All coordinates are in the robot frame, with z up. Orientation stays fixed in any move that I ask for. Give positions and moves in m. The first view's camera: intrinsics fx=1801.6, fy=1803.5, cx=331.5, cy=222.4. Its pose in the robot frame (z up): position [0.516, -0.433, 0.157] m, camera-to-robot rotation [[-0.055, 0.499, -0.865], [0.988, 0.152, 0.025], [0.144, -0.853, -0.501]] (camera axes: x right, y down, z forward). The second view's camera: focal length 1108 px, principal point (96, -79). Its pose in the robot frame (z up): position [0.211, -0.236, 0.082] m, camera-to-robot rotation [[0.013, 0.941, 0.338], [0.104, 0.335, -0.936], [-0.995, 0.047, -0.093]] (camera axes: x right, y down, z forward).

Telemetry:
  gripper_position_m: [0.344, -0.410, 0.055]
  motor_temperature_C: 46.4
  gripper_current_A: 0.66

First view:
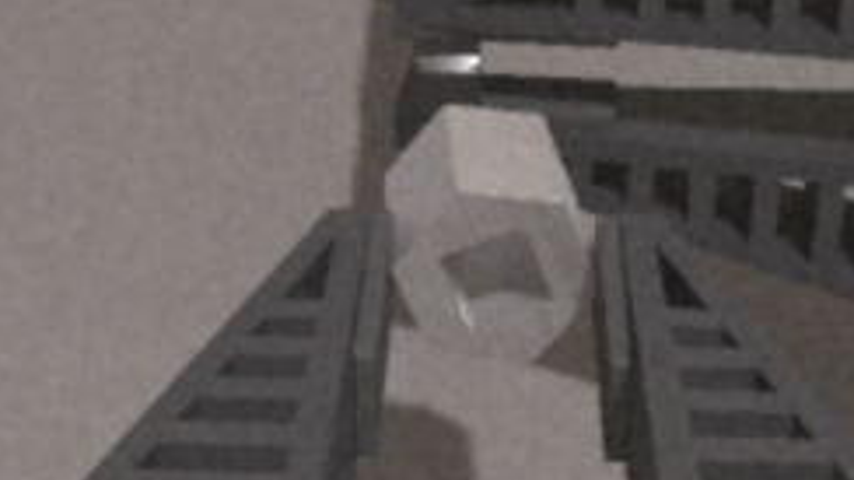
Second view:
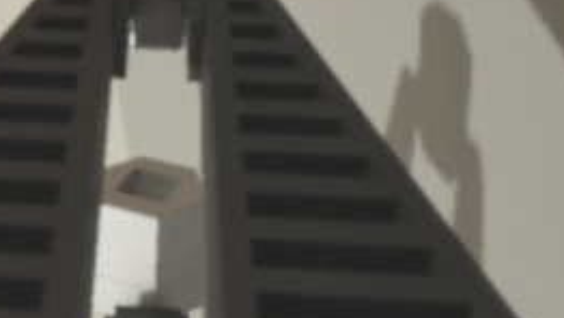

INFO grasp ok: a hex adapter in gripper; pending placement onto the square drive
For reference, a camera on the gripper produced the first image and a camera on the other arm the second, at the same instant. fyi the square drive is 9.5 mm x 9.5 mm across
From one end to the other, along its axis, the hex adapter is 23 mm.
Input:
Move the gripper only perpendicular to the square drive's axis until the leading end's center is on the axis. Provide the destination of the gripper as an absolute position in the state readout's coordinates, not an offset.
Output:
[0.344, -0.414, 0.054]
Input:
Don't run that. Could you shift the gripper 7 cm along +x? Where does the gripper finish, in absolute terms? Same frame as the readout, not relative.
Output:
[0.414, -0.410, 0.055]
